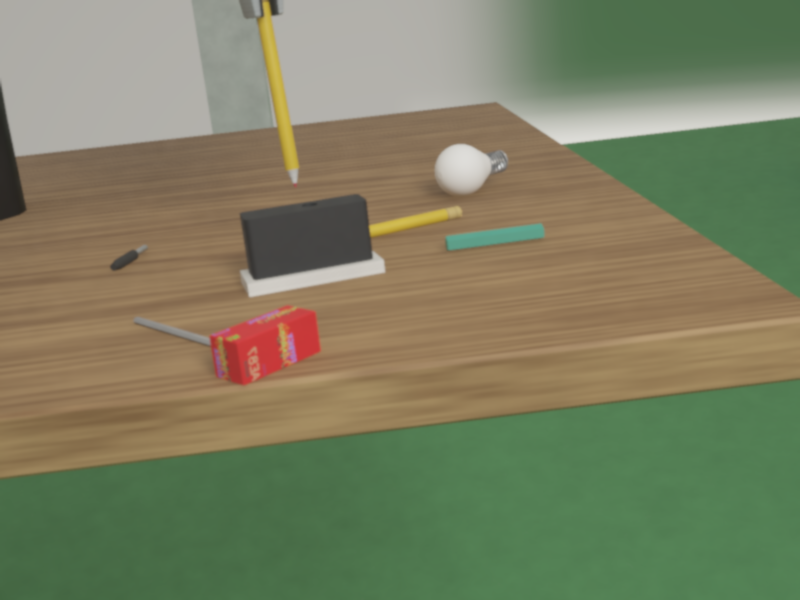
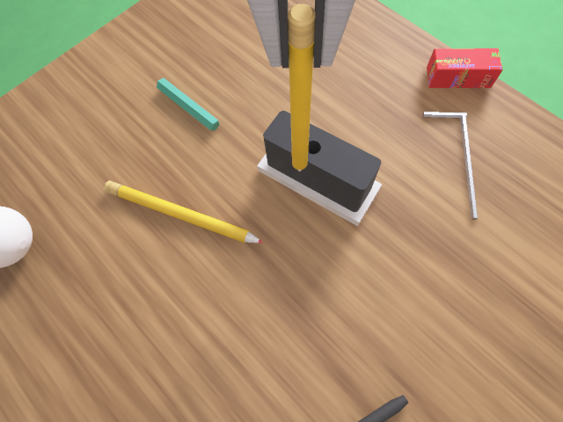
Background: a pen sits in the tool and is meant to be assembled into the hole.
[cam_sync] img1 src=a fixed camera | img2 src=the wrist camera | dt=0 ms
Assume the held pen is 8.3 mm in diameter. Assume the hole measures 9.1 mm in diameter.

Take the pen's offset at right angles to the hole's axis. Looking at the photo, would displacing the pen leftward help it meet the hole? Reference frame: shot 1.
No
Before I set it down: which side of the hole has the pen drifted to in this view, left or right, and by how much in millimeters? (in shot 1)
Left, 6.7 millimeters
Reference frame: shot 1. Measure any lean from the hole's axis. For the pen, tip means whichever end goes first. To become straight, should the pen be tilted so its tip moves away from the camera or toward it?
It should be tilted so its tip moves away from the camera.
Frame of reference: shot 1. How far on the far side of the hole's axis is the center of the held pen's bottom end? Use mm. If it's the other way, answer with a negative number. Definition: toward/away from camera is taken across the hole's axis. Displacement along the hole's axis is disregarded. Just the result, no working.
19.7
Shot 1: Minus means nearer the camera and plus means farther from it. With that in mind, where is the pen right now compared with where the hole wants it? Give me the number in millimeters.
+19.7 mm
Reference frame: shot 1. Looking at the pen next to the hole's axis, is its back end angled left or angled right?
Left
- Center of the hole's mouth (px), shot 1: [309, 204]
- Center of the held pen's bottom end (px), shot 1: [295, 187]
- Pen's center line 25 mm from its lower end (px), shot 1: [287, 144]
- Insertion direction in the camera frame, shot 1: [0.10, 0.95, 0.30]
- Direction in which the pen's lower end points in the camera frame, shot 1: [0.16, 0.95, 0.26]
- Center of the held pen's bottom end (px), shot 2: [299, 170]
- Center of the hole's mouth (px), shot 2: [313, 147]
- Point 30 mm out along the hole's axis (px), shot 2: [314, 118]
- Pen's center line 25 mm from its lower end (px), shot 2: [299, 150]
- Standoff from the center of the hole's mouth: 7.2 mm
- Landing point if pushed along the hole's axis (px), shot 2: [299, 176]
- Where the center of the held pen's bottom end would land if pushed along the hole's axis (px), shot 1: [297, 199]
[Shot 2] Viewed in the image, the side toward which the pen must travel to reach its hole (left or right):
Right
